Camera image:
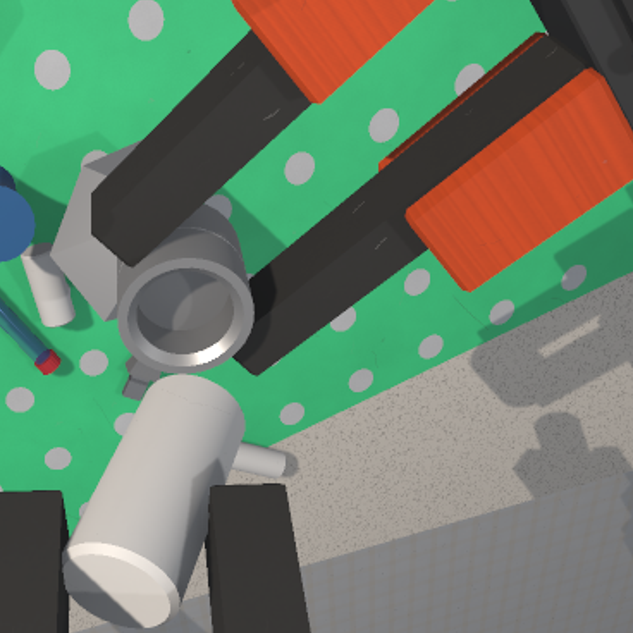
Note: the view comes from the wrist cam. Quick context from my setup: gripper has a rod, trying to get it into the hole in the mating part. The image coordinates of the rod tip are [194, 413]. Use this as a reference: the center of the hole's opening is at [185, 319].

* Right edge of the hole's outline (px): [234, 313]
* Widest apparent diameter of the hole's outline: 98 px
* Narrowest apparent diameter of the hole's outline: 82 px
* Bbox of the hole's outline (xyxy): [136, 276, 234, 359]
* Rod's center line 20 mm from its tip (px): [160, 491]
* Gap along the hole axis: 24.7 mm
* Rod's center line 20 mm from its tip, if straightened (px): [204, 494]
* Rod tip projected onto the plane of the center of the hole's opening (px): [185, 333]
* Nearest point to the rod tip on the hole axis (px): [194, 399]
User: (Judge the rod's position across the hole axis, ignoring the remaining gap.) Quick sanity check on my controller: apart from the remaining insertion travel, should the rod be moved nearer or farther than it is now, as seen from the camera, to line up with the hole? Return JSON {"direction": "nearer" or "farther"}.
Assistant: {"direction": "nearer"}
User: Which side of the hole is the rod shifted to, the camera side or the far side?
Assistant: The far side, 3.2 mm.
